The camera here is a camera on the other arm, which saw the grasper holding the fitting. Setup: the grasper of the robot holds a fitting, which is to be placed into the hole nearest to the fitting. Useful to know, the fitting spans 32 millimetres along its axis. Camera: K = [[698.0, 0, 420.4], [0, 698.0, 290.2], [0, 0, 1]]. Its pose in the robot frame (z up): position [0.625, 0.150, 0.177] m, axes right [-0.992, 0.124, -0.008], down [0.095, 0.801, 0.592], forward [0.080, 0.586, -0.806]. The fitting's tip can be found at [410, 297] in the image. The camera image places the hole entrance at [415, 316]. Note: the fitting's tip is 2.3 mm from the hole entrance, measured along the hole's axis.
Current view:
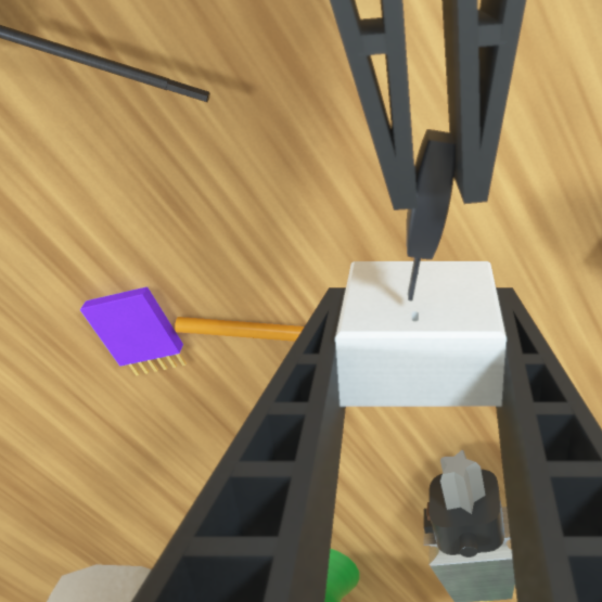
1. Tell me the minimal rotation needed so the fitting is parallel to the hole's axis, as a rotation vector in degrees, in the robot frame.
[0, -2, 10]
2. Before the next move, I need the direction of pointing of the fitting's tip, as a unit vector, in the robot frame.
[0.29, 0.95, 0.15]
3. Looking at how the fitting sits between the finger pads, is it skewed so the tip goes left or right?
left
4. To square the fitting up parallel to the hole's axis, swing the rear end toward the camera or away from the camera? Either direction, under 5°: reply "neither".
neither
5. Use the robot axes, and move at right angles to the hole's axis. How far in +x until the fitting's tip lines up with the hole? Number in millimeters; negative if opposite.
-1
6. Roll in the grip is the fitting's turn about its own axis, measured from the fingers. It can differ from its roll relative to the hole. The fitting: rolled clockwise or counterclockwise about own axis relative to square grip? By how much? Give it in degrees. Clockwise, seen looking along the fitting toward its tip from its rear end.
Hard to tell from this view: probably between 7° clockwise and 21° counterclockwise. I'd look again from closer, or from another side.
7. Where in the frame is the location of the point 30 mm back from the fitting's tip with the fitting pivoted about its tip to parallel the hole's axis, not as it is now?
[408, 142]
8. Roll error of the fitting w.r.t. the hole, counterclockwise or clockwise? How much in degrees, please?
Hard to tell from this view: probably between 21° clockwise and 7° counterclockwise. I'd look again from closer, or from another side.
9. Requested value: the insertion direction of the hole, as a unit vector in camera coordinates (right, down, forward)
[0.00, 0.89, 0.46]
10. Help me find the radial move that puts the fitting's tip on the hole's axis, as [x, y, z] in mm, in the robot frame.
[-1.0, -0.4, 3.5]
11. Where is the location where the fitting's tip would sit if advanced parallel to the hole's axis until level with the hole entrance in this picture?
[410, 307]
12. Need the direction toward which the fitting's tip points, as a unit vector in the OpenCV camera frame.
[-0.17, 0.87, 0.46]
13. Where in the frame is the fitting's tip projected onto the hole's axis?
[415, 305]
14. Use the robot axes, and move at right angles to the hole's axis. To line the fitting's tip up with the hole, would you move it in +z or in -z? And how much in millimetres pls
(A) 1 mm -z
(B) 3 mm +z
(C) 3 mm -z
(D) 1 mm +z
B
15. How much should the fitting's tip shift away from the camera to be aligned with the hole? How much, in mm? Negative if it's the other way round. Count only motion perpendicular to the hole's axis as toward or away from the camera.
-4
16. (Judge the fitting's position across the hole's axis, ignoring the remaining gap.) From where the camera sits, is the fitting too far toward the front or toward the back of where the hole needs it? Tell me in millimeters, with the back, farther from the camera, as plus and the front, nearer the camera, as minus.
+4 mm
